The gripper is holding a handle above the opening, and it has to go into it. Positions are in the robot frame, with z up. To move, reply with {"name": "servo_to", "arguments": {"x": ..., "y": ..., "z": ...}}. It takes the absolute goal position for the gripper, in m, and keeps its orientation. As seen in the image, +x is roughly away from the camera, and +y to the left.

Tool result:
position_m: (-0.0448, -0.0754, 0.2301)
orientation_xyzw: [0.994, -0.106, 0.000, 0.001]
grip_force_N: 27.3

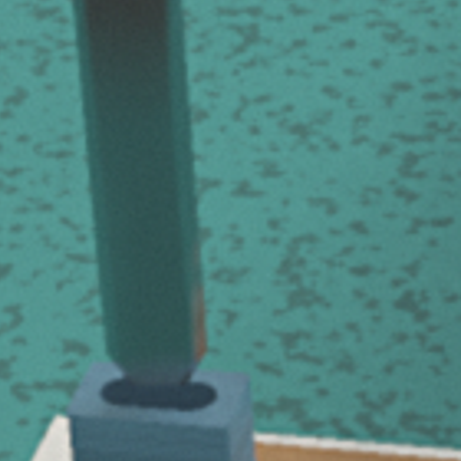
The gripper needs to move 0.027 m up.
{"name": "servo_to", "arguments": {"x": -0.0448, "y": -0.0754, "z": 0.2571}}
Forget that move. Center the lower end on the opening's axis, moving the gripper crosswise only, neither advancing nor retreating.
{"name": "servo_to", "arguments": {"x": -0.0450, "y": -0.0752, "z": 0.2301}}
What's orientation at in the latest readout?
[0.994, -0.106, 0.000, 0.001]
